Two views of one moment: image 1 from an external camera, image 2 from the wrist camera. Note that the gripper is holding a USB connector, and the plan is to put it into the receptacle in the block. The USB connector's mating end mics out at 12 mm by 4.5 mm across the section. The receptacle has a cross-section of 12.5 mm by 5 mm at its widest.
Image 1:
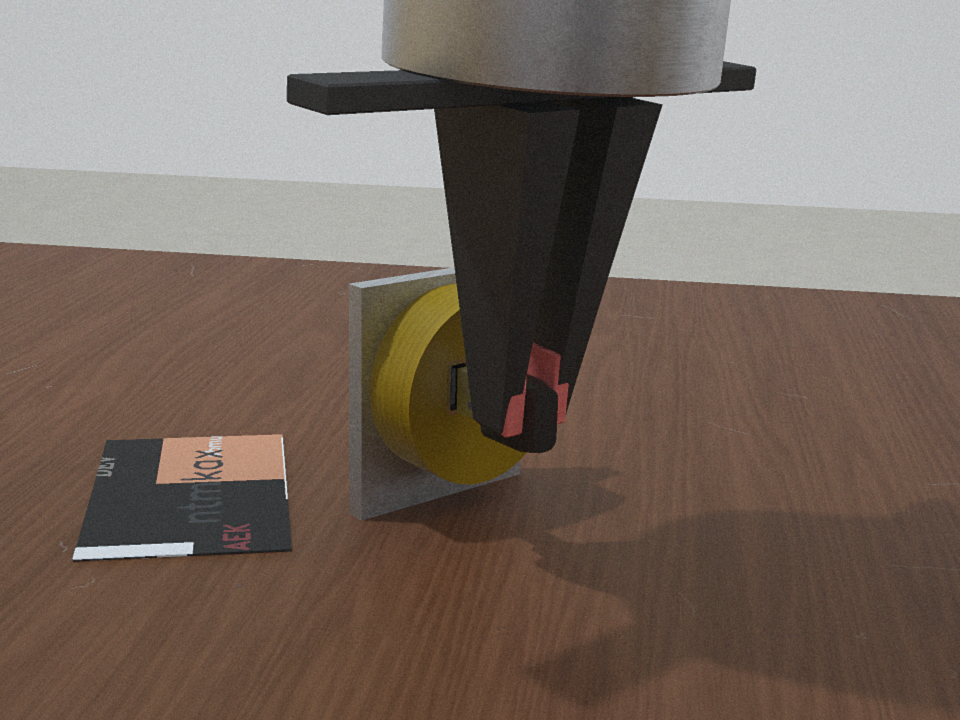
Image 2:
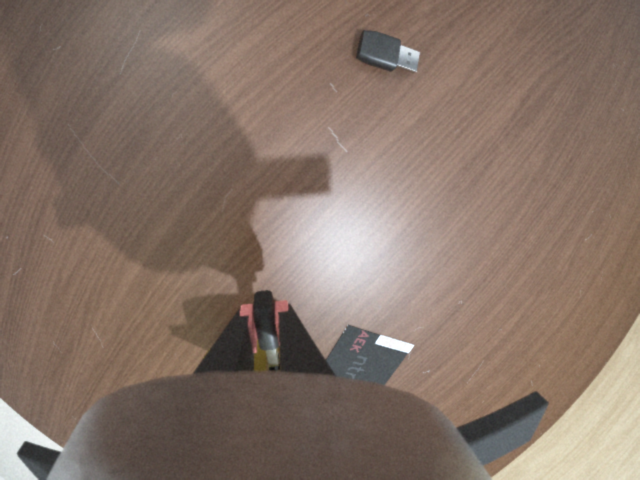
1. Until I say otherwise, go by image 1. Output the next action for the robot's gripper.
It's lined up and straight, so slide it straight in.
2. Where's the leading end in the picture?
[463, 388]
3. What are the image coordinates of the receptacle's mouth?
[457, 386]
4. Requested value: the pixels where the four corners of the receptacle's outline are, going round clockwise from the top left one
[450, 365], [465, 362], [464, 407], [450, 411]
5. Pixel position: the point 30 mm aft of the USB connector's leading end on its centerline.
[541, 419]
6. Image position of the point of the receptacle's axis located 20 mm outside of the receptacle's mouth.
[508, 406]
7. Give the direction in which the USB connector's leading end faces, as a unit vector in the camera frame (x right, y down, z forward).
[-0.64, -0.24, 0.73]
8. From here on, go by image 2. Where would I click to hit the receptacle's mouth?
[274, 361]
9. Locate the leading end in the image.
[273, 358]
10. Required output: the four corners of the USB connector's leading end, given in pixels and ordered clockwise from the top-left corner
[268, 351], [277, 350], [278, 366], [268, 367]
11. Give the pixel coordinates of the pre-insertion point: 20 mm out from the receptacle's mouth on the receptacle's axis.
[267, 327]
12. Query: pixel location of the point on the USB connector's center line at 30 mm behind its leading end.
[263, 302]
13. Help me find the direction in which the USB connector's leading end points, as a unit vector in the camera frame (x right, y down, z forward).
[0.06, 0.95, 0.32]
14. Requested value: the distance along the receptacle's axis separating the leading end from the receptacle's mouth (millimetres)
2.2 mm
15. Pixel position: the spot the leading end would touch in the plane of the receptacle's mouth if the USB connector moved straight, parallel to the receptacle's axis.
[274, 361]
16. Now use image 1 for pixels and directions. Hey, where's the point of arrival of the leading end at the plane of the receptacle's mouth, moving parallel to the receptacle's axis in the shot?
[458, 386]
